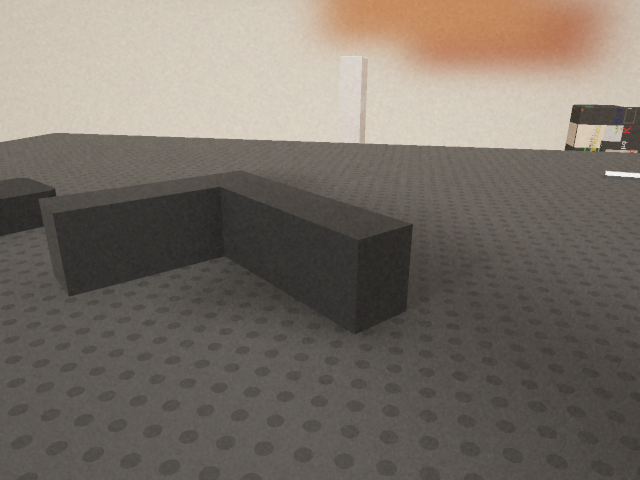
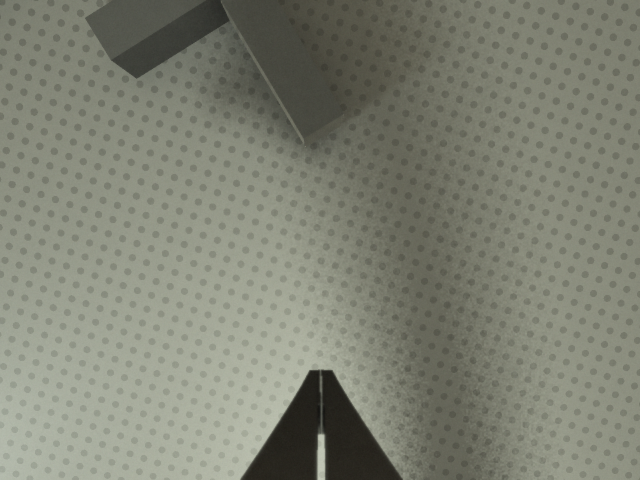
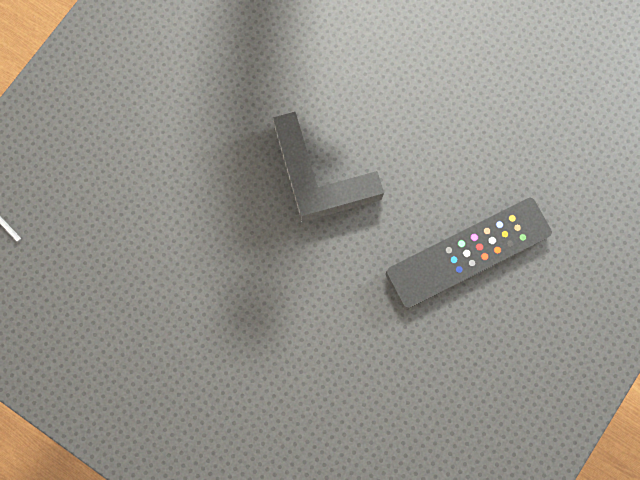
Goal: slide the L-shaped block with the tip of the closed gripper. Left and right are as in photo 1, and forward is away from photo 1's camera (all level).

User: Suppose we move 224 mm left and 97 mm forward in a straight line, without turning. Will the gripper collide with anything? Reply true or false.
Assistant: false
